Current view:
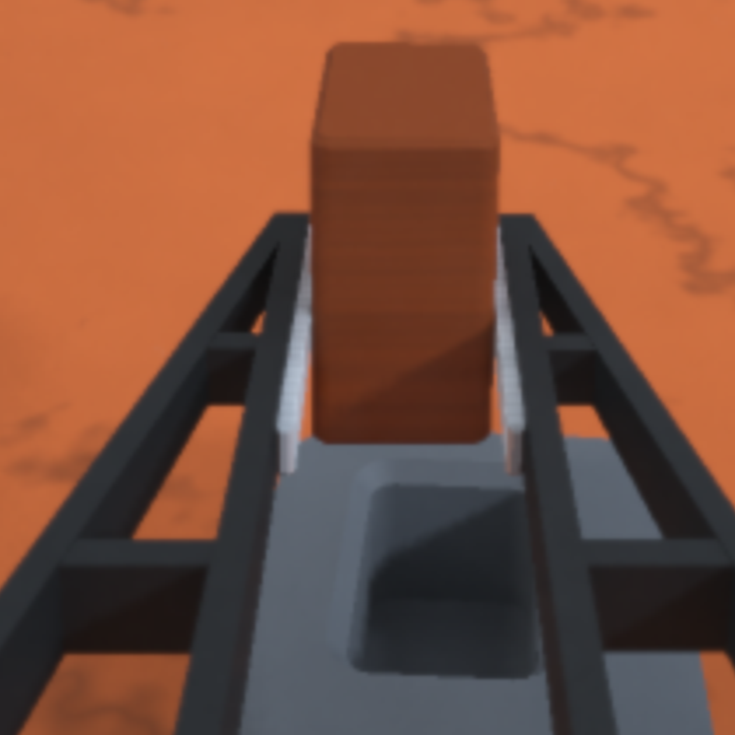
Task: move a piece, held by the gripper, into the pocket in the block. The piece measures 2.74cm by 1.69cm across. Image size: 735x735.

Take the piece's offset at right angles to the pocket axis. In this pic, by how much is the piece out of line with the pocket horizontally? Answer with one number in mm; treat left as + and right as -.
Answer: +5.1 mm
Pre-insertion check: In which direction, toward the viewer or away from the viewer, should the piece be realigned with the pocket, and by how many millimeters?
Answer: Toward the viewer, 1.7 mm
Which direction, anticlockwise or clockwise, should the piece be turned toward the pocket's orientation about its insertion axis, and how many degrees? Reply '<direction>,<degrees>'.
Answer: clockwise,4
